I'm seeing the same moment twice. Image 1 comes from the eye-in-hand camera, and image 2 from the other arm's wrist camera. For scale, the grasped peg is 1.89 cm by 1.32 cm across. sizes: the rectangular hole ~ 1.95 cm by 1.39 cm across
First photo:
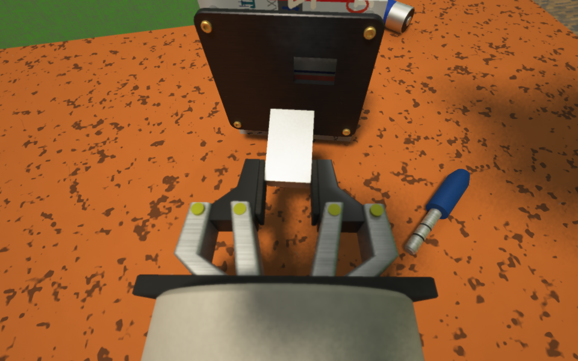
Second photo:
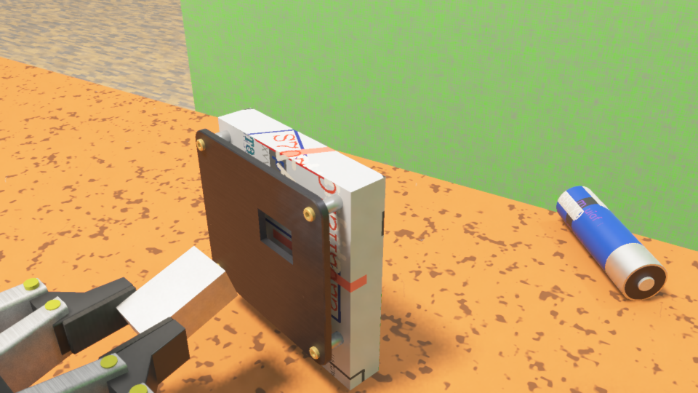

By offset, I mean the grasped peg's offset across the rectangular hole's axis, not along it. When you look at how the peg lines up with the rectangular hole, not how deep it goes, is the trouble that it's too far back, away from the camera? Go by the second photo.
Yes
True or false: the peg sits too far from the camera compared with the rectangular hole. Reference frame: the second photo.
True
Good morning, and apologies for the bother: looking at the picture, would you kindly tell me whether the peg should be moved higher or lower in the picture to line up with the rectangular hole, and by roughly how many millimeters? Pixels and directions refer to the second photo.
Higher, by 2.2 mm
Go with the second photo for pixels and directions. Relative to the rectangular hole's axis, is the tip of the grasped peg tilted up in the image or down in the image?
Up
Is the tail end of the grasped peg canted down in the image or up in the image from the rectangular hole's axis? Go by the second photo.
Down
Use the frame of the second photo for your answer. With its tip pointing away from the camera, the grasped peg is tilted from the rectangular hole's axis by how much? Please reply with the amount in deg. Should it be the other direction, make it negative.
-9.5
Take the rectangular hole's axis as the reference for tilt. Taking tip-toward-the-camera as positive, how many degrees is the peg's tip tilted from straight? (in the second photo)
9.5 degrees
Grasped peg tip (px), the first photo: (292, 116)
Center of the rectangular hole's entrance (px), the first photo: (314, 71)
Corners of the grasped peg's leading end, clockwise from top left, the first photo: (270, 108), (314, 110), (312, 124), (273, 122)
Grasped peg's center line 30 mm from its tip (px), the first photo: (288, 180)
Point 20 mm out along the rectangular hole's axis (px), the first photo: (310, 102)
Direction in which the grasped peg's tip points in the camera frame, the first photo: [0.06, -0.98, 0.21]
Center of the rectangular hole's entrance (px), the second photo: (275, 236)
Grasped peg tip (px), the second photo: (215, 270)
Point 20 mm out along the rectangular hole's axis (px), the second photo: (225, 259)
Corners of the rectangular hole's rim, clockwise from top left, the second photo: (257, 207), (291, 231), (293, 265), (260, 240)
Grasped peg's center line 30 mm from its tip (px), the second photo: (143, 330)
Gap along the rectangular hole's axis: 19.8 mm
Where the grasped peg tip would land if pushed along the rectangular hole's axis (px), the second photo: (263, 248)
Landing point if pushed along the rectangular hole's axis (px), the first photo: (297, 87)
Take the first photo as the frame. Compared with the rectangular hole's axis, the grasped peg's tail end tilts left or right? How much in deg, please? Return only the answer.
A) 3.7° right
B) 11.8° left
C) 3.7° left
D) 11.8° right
A
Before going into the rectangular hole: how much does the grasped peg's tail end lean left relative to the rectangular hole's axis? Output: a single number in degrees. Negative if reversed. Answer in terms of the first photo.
-3.7
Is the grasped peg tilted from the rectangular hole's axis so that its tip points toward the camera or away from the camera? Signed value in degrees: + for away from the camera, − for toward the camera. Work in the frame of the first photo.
-17.0
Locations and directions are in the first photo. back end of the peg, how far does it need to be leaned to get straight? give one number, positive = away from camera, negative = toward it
-17.0°
